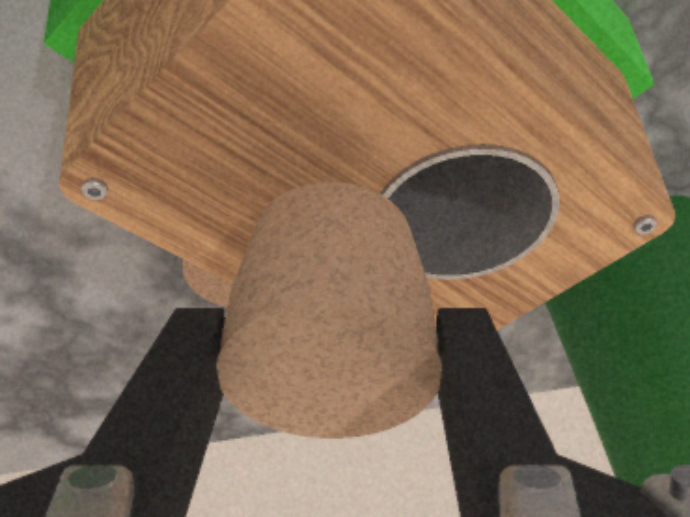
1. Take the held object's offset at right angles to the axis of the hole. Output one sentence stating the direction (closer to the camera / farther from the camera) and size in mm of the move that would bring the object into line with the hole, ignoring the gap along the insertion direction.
Move it 15.4 mm farther from the camera.
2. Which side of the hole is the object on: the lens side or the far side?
the lens side
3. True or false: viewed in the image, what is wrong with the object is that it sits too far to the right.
False
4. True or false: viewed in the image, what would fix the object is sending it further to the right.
True
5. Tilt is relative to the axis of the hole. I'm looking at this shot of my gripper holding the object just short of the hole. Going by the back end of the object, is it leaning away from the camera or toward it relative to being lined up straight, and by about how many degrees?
Toward the camera, 4°
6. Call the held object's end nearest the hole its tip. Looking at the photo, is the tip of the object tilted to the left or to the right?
To the right.
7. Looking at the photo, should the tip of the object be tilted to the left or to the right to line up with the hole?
To the left.
